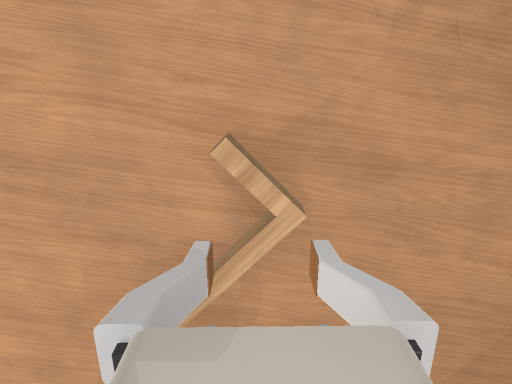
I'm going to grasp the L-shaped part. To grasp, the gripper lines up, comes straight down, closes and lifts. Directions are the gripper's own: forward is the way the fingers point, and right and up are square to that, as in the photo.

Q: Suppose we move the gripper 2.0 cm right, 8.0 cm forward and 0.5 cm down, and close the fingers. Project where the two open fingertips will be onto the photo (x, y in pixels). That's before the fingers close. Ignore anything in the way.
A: (253, 210) and (319, 209)

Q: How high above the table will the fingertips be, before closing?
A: 1.6 cm

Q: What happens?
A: It's held firmly, and lifts cleanly.
